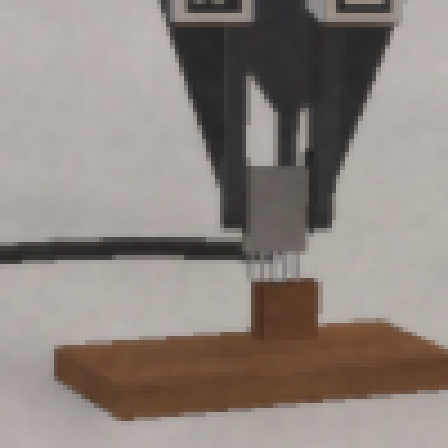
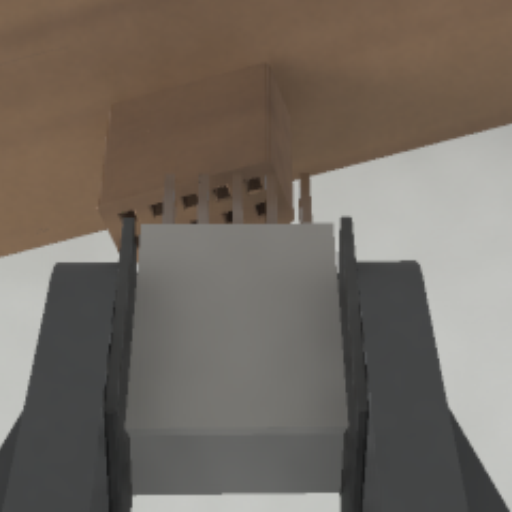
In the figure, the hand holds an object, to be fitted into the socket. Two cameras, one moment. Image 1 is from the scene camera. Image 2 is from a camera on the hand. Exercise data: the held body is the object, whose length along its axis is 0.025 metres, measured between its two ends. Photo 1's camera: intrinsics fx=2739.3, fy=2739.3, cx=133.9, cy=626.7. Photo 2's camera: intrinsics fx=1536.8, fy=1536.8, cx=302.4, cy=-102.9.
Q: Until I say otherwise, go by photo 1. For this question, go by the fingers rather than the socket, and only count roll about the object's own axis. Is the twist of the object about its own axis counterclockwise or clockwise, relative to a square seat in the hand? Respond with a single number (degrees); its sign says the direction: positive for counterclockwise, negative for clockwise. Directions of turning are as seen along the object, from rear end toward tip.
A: 0.0
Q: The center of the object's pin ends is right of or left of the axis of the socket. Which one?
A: Left
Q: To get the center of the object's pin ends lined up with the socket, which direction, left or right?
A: Right
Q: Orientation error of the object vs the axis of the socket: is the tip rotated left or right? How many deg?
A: 0.3° right
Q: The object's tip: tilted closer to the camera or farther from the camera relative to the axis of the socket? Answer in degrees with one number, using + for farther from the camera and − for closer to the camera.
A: -0.8
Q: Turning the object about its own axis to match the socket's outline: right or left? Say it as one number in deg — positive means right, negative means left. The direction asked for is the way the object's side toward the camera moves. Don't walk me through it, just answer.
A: 18.6
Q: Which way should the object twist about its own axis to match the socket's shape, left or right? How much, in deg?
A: 18.6° right
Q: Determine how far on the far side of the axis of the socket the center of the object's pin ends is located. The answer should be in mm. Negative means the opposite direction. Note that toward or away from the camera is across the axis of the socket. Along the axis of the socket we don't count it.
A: -3.5
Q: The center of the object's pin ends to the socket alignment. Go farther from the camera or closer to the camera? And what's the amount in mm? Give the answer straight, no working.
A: 3.5 mm farther
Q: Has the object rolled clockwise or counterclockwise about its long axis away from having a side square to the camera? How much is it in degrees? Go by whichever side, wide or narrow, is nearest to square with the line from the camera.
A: Hard to tell from this view: probably between 23.0° clockwise and 20.0° counterclockwise. I'd look again from closer, or from another side.
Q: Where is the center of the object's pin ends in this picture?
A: (273, 280)
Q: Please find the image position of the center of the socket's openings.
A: (286, 281)
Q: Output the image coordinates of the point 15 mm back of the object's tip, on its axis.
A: (275, 213)
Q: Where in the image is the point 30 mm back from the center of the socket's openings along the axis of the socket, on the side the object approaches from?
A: (289, 147)
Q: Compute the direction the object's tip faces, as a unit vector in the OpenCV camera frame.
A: [-0.01, 0.95, 0.31]
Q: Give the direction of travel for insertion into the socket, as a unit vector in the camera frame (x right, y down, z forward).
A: [-0.01, 0.95, 0.33]
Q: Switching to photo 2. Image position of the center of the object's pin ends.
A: (237, 190)
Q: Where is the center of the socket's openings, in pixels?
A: (196, 214)
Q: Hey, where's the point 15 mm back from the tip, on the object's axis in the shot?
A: (237, 338)
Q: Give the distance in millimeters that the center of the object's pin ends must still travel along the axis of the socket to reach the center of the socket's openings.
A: 0.9 mm
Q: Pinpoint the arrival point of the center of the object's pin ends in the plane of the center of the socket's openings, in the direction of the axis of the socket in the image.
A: (237, 182)
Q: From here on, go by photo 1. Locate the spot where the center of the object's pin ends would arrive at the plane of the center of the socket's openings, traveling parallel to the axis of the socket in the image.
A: (273, 284)
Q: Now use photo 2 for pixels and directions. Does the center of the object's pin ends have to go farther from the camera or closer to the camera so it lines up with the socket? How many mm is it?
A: 3.2 mm farther
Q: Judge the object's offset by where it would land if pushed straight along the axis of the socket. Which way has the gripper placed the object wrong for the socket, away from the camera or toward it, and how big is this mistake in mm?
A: Toward the camera, 3.2 mm.
